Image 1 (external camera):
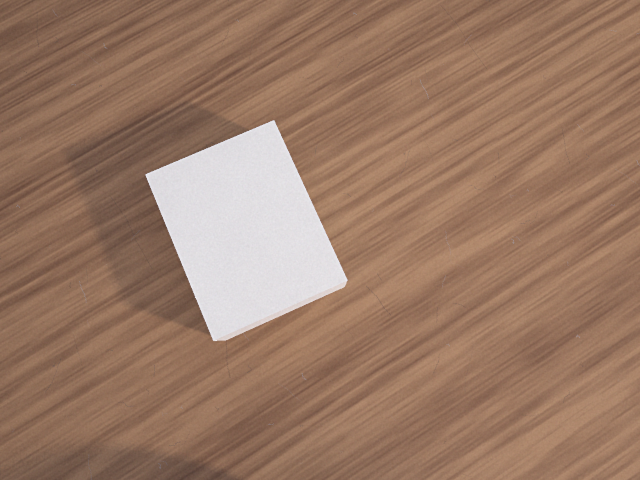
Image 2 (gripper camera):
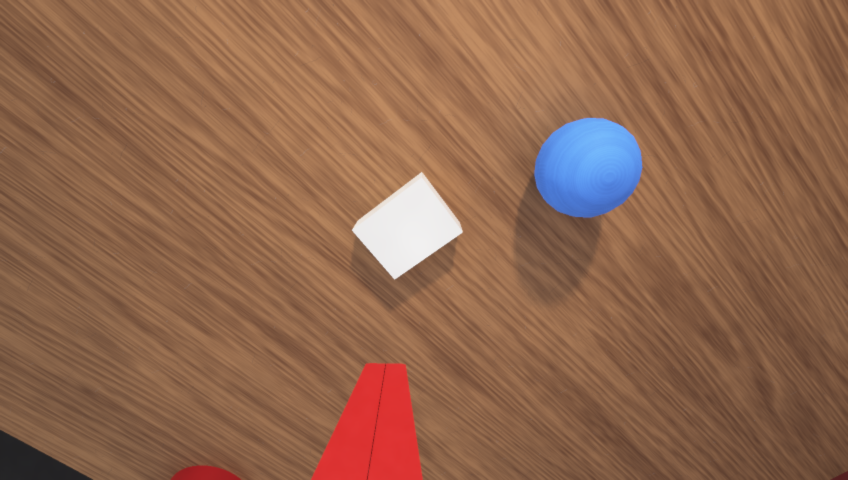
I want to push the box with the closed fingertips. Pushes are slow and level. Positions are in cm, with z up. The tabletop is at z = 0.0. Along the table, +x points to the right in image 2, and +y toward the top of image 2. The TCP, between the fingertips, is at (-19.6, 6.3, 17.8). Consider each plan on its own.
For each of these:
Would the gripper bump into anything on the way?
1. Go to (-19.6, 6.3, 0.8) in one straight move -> Yes
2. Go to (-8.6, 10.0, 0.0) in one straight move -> Yes
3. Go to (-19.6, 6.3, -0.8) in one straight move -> Yes
